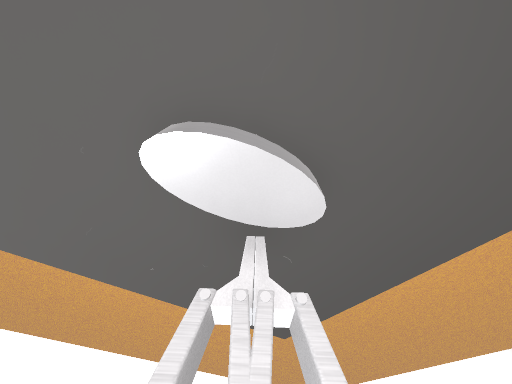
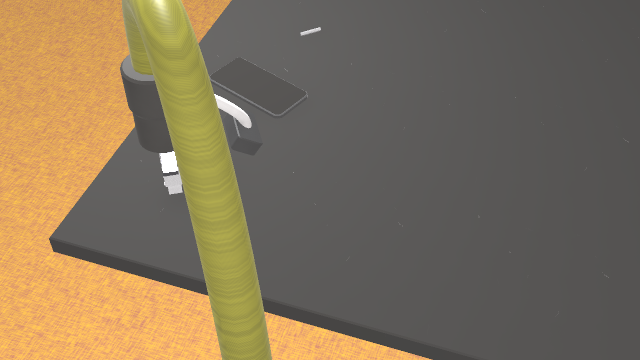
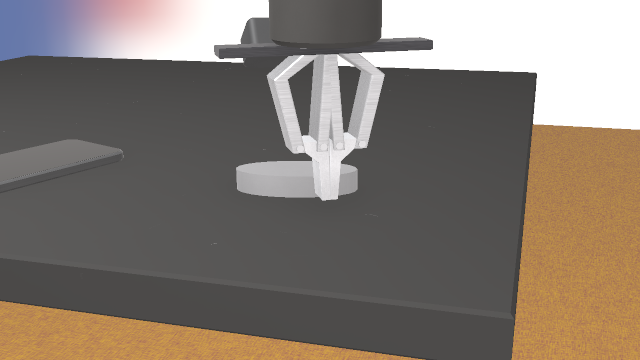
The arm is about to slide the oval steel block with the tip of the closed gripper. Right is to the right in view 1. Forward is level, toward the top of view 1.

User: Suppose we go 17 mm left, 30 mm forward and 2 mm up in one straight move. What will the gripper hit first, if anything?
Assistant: The oval steel block
